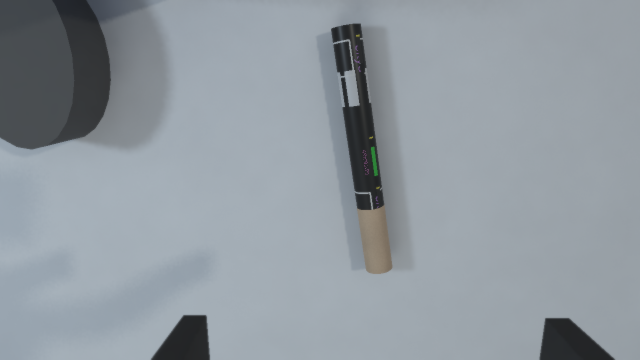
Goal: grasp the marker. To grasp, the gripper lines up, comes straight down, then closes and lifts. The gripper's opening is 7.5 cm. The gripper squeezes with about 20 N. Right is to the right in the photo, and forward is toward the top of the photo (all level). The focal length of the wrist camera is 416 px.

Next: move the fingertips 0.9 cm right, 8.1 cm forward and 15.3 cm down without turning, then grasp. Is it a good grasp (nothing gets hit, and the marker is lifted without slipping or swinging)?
Yes

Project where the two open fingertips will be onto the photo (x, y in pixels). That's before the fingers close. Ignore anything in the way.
[295, 35] and [435, 34]

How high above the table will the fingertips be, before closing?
0.5 cm

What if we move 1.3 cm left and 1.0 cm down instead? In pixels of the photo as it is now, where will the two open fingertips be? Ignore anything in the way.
[168, 319] and [465, 322]

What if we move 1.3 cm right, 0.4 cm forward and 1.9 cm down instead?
[276, 290] and [558, 292]

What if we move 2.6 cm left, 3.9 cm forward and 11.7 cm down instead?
[218, 120] and [375, 119]

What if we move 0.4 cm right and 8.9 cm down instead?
[276, 217] and [449, 218]

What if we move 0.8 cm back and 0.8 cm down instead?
[219, 356] and [521, 359]

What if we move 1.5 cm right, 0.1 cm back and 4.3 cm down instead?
[291, 267] and [521, 268]
